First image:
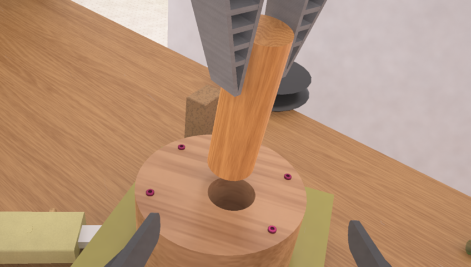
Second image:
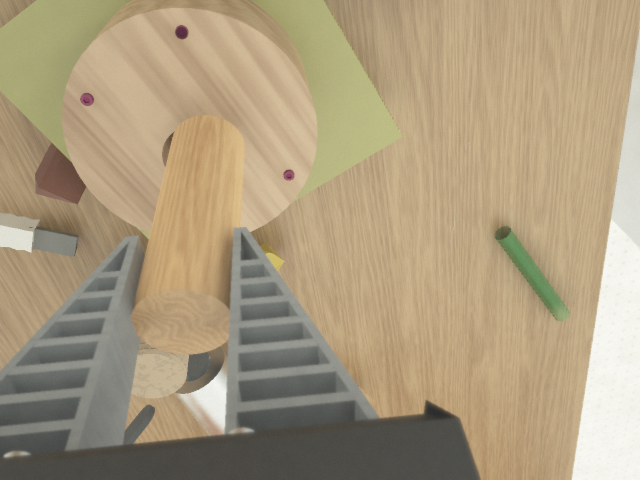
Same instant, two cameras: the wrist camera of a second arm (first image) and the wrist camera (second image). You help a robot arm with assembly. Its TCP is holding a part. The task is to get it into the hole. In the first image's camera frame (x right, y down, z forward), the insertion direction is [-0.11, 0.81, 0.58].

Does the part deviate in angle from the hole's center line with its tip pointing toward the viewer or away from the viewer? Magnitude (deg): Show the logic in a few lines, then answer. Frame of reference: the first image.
If it were straight, the part would be seen about 50° from end-on
It's seen about 43° from end-on
Its tail end leans 50 - 43 = 7° toward the viewer, so its tip points away from the viewer
Answer: Away, 7 degrees
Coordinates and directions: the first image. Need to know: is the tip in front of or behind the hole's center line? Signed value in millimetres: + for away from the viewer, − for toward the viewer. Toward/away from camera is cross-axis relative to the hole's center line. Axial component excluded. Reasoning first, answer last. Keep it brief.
The first image: tip at (230, 162), hole at (231, 193)
The second image: tip at (208, 146), hole at (196, 157)
Let g be the gap along the axis, d the offset away from the first image's camera, and s the offset to the right in the first image
s ≈ -2.7 mm
In the first image it looks 16.0 mm out along the axis: 0.72 g + 0.69 d + 0.01 s = 16.0
In the second image it looks -4.5 mm out along the axis: 0.44 g - 0.76 d + 0.47 s = -4.5
Solving: g = 11.7 mm, d = 11.0 mm
Answer: 11.0
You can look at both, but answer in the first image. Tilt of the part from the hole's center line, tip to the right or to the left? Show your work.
Tip at (230, 162)
50 mm back along its center line: (249, 89)
If it were straight, that would be at (241, 80)
The difference has a component of 8.2 px to the right
At about 2.17 px/mm, that's 8.2 / 2.17 = 3.8 mm
Its tail end leans asin(3.8 / 50) = 4° that way, so its tip points to the left
Answer: Left
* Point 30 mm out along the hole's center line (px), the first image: (238, 148)
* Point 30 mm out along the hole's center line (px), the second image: (190, 196)
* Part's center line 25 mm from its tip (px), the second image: (202, 189)
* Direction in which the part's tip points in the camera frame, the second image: [-0.06, -0.67, 0.74]
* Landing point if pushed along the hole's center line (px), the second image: (210, 133)
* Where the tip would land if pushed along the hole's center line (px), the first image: (228, 178)
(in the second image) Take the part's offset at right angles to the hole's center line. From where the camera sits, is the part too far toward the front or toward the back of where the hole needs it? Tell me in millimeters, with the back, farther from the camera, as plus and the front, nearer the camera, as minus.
-10.7 mm
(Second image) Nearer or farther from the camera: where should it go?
farther
